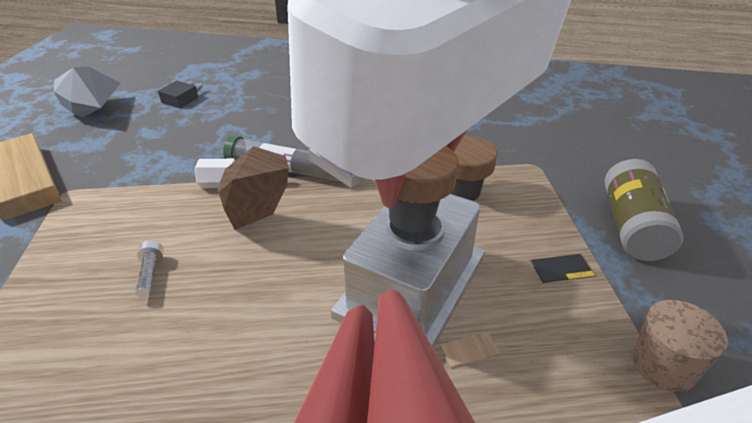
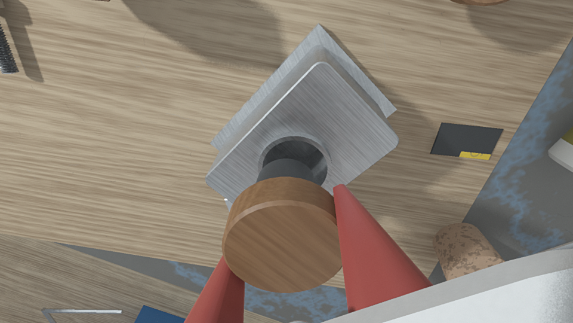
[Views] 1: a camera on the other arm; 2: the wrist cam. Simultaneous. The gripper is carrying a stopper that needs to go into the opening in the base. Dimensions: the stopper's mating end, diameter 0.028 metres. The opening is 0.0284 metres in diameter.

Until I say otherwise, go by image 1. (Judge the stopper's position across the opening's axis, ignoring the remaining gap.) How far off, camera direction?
3.3 mm too close to the camera.

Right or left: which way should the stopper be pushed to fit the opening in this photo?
It should be pushed to the right.

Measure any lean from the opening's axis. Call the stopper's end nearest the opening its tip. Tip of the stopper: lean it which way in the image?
Right

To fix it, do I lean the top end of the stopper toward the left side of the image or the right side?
Left side
